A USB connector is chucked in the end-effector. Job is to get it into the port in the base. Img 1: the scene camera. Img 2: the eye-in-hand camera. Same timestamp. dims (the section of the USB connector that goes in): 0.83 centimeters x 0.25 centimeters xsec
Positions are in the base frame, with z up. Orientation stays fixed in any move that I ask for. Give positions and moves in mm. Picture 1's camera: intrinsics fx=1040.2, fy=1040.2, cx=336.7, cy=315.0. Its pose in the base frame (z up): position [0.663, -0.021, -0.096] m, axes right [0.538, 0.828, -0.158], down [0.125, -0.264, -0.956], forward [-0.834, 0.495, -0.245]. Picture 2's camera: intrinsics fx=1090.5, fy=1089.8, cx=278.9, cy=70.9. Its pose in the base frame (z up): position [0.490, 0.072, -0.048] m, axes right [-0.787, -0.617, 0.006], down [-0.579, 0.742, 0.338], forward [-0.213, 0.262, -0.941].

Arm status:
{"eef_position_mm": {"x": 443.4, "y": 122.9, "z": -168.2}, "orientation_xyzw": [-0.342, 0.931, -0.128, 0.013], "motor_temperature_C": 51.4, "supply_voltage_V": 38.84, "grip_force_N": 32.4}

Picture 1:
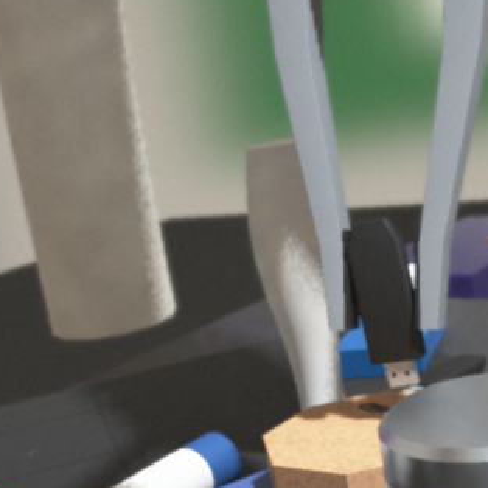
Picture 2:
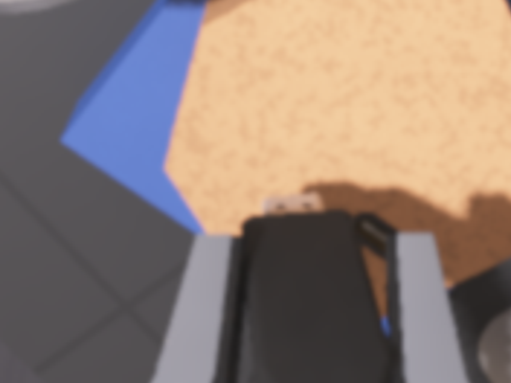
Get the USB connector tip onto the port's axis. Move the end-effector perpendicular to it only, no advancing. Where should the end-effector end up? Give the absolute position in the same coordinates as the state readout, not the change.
{"x": 425.7, "y": 123.4, "z": -168.2}
